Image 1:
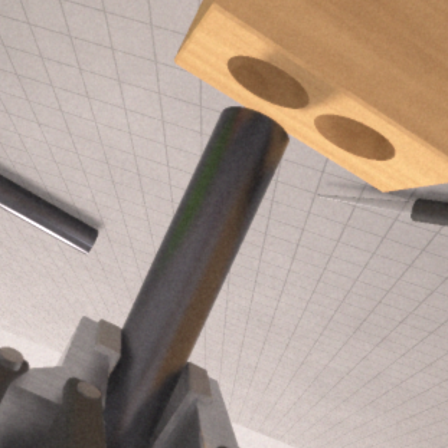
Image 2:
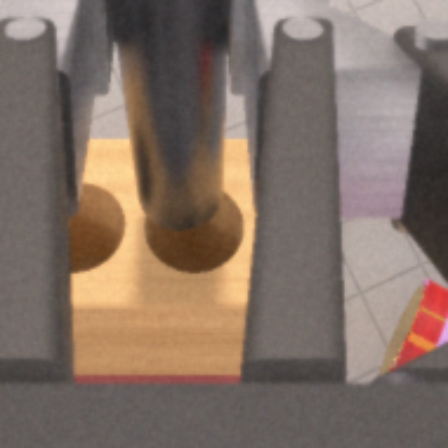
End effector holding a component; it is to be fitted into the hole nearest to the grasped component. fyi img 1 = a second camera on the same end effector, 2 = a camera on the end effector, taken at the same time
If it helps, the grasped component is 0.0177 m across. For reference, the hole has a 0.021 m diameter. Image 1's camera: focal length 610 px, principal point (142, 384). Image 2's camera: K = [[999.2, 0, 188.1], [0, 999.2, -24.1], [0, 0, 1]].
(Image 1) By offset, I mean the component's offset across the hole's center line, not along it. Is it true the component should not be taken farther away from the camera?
Yes
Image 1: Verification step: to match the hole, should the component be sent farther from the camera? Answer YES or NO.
NO
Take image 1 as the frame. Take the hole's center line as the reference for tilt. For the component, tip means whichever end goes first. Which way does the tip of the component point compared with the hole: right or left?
Left
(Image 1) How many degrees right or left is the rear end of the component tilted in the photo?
2.3° right.
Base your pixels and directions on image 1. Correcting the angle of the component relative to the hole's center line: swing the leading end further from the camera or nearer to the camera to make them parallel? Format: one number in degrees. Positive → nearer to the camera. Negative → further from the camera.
+6.7
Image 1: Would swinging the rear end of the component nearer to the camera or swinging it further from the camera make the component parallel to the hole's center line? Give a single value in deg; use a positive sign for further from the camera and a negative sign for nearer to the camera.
+6.7
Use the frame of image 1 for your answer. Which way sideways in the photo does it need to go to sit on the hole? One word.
left
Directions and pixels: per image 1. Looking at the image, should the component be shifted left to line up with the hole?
Yes
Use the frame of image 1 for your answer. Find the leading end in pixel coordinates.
(254, 128)
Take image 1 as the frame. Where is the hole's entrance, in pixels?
(267, 83)
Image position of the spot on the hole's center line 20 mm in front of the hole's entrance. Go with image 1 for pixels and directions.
(226, 164)
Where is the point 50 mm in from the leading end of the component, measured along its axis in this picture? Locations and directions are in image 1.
(167, 318)
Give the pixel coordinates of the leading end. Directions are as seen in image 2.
(180, 189)
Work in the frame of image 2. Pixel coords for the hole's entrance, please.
(194, 226)
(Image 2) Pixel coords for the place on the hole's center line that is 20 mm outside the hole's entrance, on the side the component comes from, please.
(194, 175)
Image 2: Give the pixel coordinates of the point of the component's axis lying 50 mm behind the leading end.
(173, 65)
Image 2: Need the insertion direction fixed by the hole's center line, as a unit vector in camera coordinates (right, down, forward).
[0.00, 0.68, 0.74]
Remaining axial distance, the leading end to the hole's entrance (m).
0.009 m
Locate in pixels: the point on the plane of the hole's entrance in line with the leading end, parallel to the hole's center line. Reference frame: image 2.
(180, 210)
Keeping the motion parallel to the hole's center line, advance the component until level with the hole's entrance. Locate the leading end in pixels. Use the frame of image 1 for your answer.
(272, 93)
